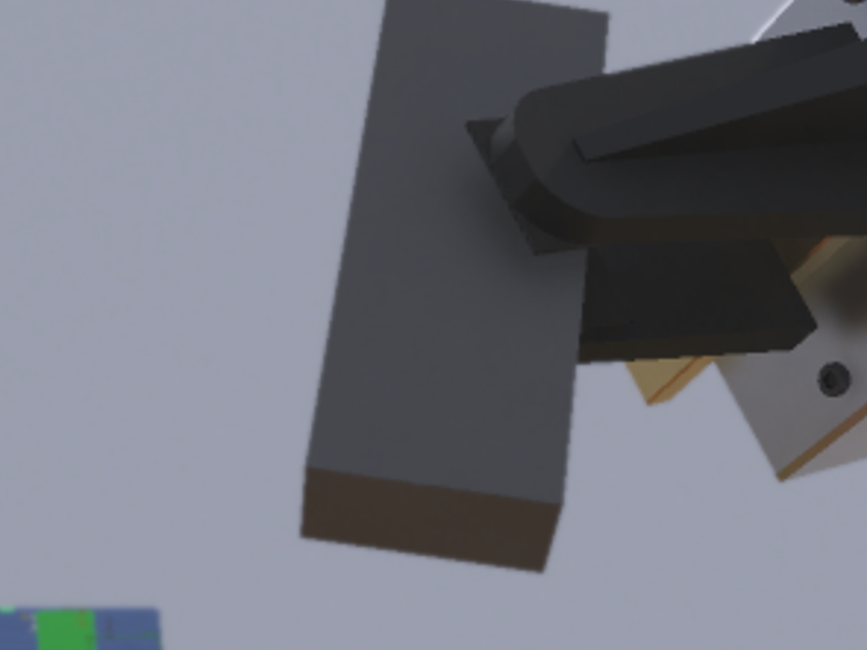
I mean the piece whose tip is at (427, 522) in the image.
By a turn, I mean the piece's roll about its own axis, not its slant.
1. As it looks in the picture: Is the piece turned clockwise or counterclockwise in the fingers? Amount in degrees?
counterclockwise, 24°
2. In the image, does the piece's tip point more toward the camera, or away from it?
toward
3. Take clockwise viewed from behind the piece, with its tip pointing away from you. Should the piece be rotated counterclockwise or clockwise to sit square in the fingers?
counterclockwise
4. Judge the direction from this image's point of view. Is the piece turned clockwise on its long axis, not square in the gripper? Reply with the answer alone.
no
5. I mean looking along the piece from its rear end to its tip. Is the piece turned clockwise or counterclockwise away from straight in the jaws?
clockwise
